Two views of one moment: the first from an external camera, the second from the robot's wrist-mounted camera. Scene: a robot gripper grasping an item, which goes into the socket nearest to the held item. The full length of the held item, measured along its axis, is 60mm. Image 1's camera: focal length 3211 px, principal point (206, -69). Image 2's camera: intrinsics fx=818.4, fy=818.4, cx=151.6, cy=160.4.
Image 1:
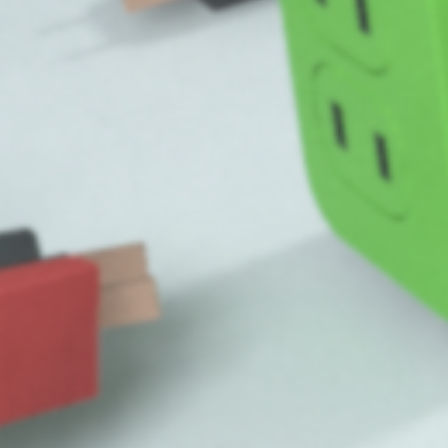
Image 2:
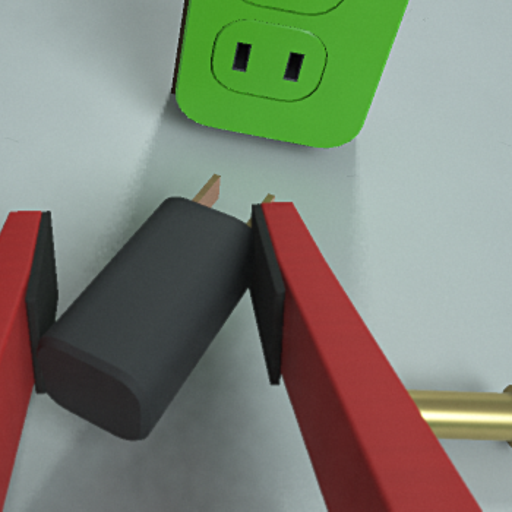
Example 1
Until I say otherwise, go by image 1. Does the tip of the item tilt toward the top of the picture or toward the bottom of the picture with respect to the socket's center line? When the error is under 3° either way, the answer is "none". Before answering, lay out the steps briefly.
Tip at (152, 279)
10 mm back along its center line: (86, 290)
If it were straight, that would be at (94, 304)
The difference has a component of 15.4 px toward the top of the picture
At about 6.74 px/mm, that's 15.4 / 6.74 = 2.3 mm
Its tail end leans asin(2.3 / 10) = 13° that way, so its tip points toward the bottom of the picture
Answer: Down
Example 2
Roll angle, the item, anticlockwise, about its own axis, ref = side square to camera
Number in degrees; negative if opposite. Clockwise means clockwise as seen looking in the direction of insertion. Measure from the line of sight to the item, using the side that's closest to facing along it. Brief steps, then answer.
Across its tip, its midline runs from (149, 260) to (155, 298)
Square to the camera, that would run from (149, 258) to (156, 299)
So it's rolled about 25° clockwise
Answer: -25
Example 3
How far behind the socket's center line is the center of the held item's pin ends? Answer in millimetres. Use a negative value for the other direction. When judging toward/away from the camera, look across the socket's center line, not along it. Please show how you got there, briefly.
Image 1: tip at (152, 279), socket at (360, 141)
Image 2: tip at (243, 194), socket at (267, 62)
Let g be the gap along the axis, d the offset away from image 1's camera, and s the offset downward in image 1
s ≈ 6.9 mm
In image 1 it looks 36.7 mm out along the axis: 0.92 g + 0.4 d = 36.7
In image 2 it looks -1.3 mm across the axis (right is positive): -0.88 d + 0.48 s = -1.3
Solving: g = 37.6 mm, d = 5.2 mm
Answer: 5.2
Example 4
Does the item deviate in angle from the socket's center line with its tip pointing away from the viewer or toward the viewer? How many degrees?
16° toward
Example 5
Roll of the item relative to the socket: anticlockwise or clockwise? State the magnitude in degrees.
7° anticlockwise
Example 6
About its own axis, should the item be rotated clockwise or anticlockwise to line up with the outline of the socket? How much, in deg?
7° clockwise
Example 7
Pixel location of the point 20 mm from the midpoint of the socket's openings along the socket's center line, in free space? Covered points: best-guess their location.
(248, 188)
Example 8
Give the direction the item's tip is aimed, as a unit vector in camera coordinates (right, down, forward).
[0.98, -0.16, 0.09]
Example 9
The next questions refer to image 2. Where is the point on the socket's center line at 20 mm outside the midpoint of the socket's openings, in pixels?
(260, 113)
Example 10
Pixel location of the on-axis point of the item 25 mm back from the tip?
(188, 265)
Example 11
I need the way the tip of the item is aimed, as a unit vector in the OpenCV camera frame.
[0.51, -0.52, 0.69]
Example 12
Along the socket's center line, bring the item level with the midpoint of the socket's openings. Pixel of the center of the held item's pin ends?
(258, 89)
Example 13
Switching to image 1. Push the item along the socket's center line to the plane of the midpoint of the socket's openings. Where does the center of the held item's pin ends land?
(365, 187)
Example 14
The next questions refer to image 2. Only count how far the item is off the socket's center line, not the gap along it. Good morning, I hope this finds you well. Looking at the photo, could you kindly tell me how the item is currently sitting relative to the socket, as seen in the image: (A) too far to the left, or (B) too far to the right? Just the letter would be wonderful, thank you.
A
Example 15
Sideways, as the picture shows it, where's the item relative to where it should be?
Too far left
